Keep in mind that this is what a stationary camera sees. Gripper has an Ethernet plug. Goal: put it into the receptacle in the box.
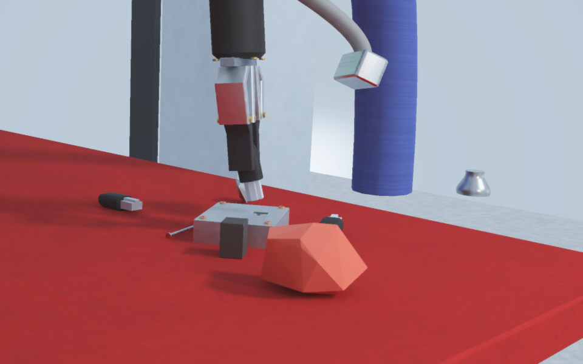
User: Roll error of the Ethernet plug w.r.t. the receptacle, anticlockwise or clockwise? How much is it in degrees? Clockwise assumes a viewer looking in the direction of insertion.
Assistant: Hard to tell from this view: probably between 21° clockwise and 10° anticlockwise. A closer look or another angle would help.
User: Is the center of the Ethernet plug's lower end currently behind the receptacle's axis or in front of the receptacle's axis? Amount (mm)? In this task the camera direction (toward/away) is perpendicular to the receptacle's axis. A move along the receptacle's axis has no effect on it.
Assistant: Unclear from this view: somewhere between 10.0 mm in front and 6.0 mm behind. A closer look or another angle would help.
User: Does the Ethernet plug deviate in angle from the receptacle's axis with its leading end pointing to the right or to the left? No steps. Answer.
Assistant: Right
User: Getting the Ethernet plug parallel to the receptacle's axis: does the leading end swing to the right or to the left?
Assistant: Left
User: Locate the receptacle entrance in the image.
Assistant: (260, 213)
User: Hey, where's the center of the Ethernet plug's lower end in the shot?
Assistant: (255, 199)
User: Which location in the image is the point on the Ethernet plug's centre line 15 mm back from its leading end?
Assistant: (251, 180)
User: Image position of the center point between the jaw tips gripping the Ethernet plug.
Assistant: (244, 168)
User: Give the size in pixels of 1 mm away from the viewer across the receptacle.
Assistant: 0.3
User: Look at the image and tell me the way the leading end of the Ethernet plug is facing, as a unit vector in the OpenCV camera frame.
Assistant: [0.20, 0.97, 0.13]
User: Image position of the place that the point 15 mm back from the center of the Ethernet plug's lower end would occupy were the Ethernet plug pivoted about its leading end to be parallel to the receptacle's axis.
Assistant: (256, 180)
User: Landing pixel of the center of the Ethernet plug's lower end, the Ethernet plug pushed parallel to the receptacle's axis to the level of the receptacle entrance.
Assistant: (255, 212)
